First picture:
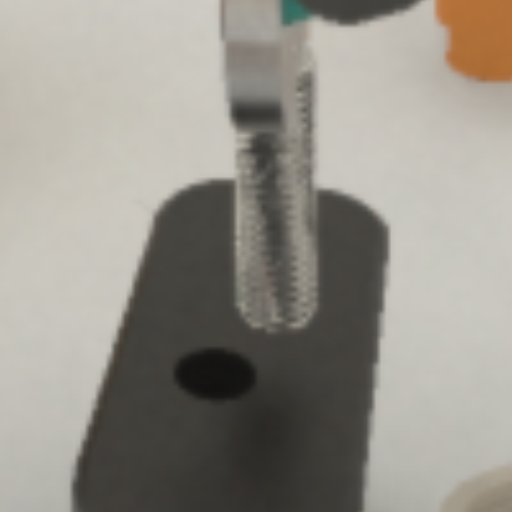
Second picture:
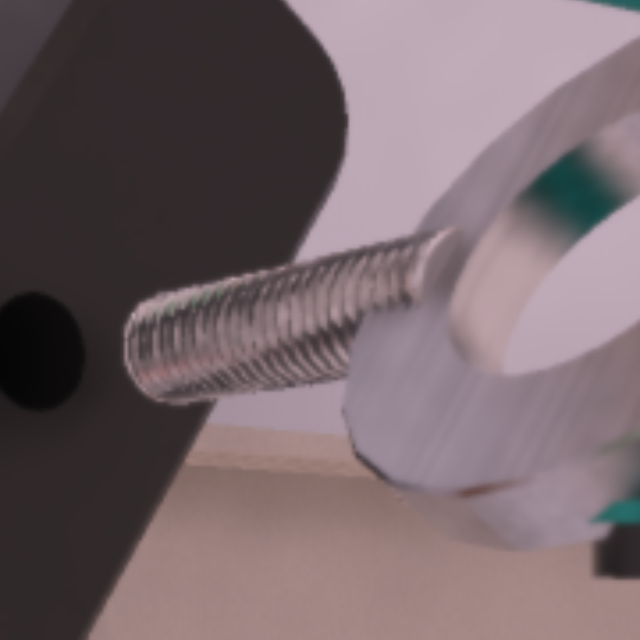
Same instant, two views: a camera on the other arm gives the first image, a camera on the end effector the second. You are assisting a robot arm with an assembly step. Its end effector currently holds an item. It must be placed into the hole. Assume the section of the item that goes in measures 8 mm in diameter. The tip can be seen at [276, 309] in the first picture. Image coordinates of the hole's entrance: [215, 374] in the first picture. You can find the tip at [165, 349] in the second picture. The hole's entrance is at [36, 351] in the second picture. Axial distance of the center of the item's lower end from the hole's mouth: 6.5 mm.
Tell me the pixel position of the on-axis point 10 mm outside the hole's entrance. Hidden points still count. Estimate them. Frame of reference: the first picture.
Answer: [219, 296]
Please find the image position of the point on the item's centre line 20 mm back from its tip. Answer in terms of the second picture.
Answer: [349, 315]
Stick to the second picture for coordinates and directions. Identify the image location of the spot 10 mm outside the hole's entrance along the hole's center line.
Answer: [120, 336]
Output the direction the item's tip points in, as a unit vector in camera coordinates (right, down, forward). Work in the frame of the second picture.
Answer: [-0.48, 0.00, 0.88]
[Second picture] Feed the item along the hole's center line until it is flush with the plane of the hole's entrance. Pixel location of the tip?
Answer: [111, 359]
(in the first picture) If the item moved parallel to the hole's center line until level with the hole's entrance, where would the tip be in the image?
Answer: [272, 358]
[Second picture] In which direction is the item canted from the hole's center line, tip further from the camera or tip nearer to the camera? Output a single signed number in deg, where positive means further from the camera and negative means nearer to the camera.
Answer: 5
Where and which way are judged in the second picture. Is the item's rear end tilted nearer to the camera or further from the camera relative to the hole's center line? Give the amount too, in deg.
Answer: 5 degrees nearer
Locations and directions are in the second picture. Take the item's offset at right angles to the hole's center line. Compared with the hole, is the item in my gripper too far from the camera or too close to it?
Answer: It's too far from the camera.
